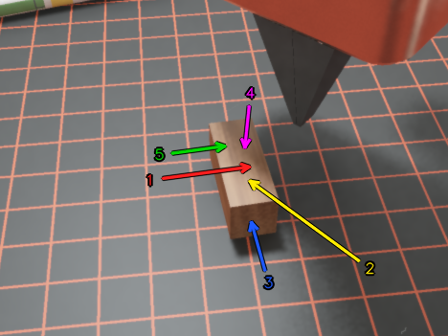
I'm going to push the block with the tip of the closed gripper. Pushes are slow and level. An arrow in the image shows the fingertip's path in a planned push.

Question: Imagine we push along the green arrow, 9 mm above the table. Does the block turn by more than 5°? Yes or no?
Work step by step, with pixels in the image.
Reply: The push goes from (172, 153) to (224, 146).
In the image, it goes mostly right.
The center of mass is at (241, 176).
The push's line passes above the center of mass.
Pushing right, above the center of mass, turns it clockwise.
Answer: Yes
